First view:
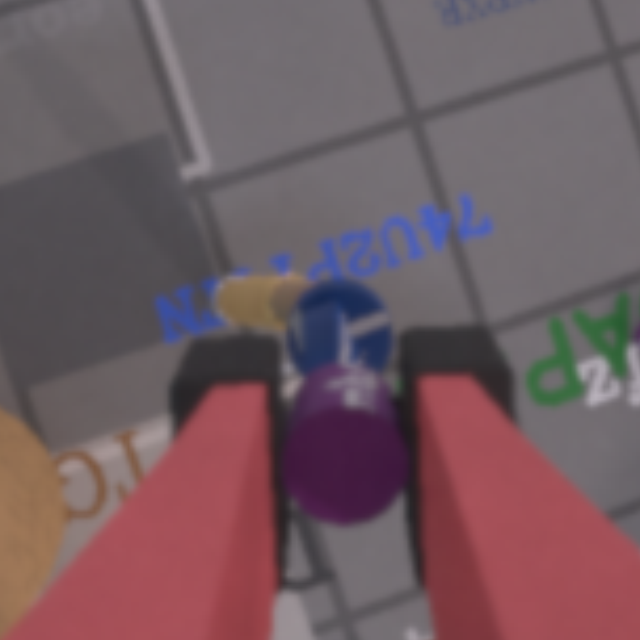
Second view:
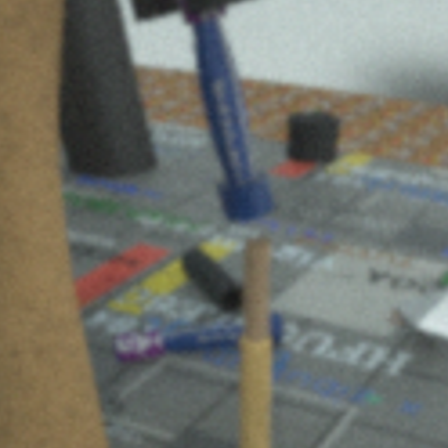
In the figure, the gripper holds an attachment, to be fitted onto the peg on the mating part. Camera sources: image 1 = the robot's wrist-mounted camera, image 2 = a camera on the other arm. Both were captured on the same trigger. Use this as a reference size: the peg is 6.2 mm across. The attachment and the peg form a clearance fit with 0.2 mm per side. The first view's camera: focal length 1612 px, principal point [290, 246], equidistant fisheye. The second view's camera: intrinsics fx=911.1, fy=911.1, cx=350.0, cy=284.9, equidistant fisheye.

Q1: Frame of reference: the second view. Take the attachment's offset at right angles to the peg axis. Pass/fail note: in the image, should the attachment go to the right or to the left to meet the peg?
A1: To the right

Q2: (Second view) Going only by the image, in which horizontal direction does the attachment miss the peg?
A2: Leftward

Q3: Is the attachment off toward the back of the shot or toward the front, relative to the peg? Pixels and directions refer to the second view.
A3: Toward the front

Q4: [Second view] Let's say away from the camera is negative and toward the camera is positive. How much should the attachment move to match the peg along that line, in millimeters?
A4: -2 mm

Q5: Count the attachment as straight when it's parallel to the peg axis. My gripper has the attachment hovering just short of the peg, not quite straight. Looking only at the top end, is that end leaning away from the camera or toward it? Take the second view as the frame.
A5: Away from the camera.

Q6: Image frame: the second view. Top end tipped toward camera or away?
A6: away

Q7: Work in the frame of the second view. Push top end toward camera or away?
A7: toward

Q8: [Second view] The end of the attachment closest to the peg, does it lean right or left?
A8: It leans right.

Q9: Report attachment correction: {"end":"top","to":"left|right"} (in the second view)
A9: {"end":"top","to":"right"}
